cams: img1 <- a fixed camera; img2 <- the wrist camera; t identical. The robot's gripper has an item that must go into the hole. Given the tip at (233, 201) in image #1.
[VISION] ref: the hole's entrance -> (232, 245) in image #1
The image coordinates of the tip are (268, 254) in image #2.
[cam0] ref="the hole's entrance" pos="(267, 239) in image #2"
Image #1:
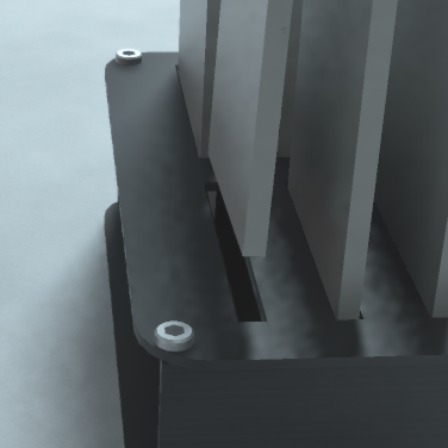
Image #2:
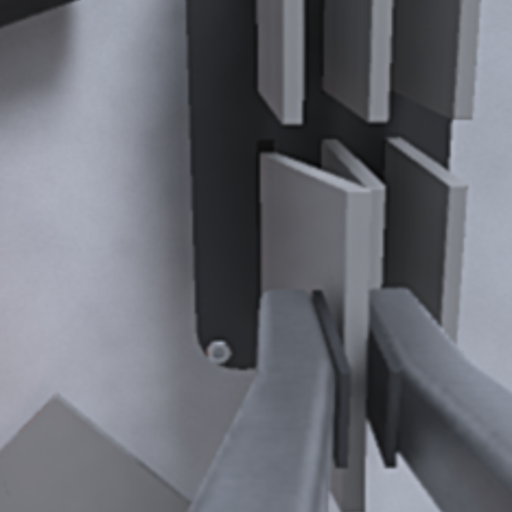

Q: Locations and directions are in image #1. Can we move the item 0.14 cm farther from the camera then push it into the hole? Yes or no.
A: No. Tilt the item's rear end 6.7° closer to the camera, pivoting on its tip. Then make that move, and guide it straight in.
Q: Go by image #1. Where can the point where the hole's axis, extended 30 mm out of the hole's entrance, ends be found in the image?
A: (243, 74)
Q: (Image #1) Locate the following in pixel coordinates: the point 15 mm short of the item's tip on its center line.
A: (242, 111)
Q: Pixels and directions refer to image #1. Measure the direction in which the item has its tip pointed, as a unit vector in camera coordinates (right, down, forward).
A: [-0.08, 0.91, 0.40]
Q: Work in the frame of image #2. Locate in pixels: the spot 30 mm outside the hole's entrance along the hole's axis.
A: (279, 275)
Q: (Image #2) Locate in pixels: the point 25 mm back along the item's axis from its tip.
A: (284, 274)
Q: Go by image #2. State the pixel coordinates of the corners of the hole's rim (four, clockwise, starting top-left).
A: (258, 141), (275, 141), (275, 330), (259, 330)
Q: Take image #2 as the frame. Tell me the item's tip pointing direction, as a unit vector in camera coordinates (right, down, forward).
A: [-0.09, -0.22, 0.97]
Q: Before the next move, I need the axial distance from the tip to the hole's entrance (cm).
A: 0.88
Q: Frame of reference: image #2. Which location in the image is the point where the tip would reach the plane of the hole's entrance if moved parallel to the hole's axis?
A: (265, 244)
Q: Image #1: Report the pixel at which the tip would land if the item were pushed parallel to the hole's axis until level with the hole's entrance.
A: (230, 249)
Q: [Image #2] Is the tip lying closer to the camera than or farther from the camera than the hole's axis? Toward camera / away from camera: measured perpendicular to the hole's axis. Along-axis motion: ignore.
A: farther
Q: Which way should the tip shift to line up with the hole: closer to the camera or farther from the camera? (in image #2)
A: closer
